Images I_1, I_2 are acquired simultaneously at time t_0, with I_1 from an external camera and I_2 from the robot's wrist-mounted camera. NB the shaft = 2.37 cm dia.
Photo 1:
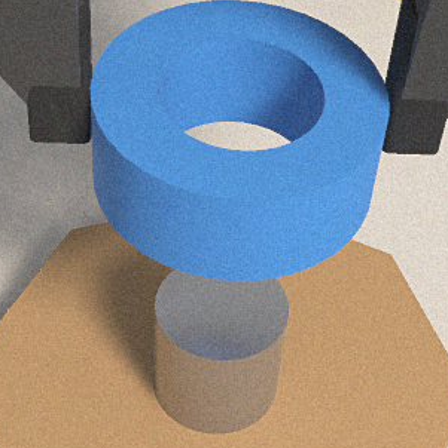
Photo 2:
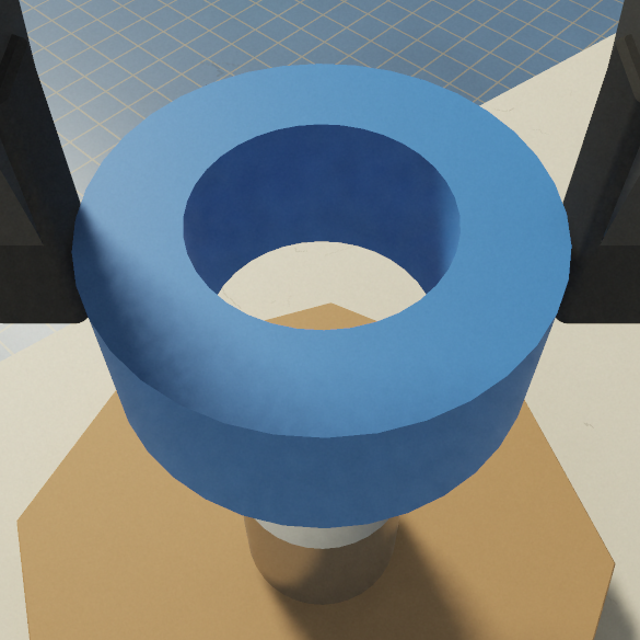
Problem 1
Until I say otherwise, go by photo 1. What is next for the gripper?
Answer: It's lined up and straight, so push it straight on.
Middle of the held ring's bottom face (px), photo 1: (233, 175)
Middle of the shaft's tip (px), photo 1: (222, 306)
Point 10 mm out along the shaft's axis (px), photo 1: (225, 269)
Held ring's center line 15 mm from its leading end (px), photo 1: (240, 104)
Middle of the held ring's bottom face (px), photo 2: (321, 329)
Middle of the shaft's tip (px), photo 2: (321, 464)
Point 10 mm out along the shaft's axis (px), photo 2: (321, 429)
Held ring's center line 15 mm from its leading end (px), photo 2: (321, 234)
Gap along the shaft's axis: 33 mm
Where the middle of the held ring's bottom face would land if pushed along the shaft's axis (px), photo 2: (321, 466)
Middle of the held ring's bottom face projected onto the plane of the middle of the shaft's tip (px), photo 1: (222, 304)
